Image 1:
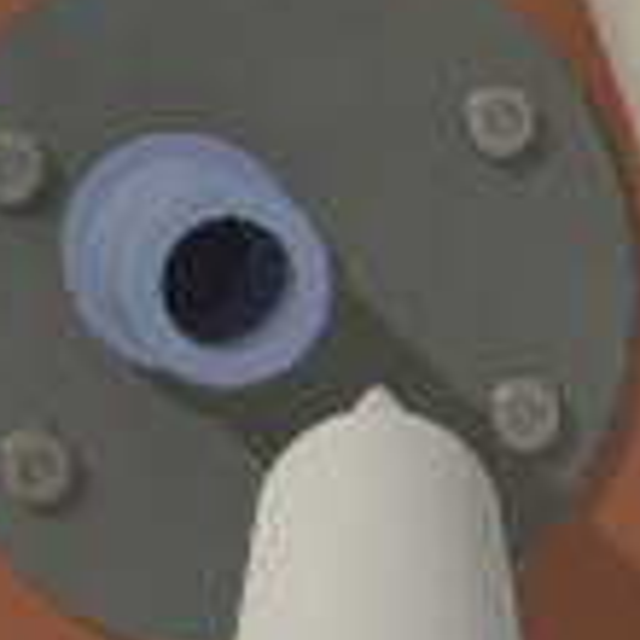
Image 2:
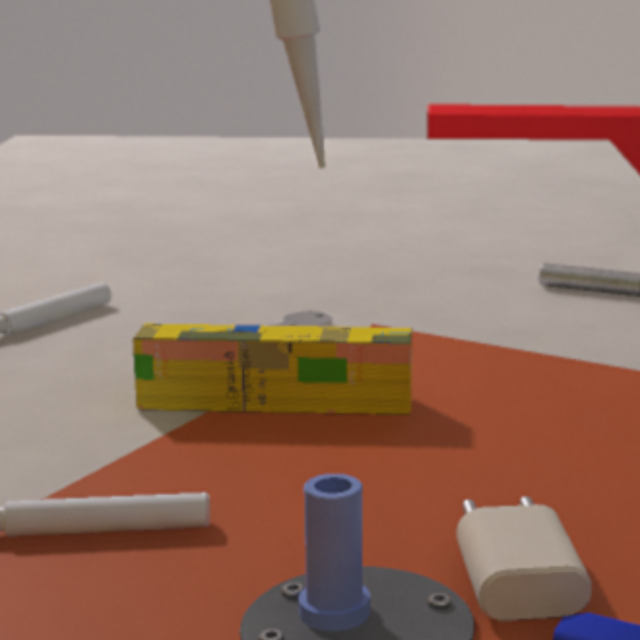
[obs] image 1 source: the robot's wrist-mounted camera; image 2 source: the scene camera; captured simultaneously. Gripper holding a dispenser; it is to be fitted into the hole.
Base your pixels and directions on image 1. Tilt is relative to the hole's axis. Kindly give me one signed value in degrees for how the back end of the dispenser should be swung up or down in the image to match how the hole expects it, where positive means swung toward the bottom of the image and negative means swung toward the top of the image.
-3°
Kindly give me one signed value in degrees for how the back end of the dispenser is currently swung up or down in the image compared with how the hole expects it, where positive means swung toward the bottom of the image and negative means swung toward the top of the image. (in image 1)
+3°
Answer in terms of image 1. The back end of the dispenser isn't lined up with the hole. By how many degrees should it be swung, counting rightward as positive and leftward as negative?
+9°
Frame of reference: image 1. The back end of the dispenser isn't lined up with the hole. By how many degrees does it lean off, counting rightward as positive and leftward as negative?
-9°
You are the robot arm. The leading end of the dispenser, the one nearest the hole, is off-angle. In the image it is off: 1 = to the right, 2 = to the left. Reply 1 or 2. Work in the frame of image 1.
1
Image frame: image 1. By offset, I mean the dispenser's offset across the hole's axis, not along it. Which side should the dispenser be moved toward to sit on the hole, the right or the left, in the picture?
right
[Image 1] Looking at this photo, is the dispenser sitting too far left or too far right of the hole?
It's sitting too far left.
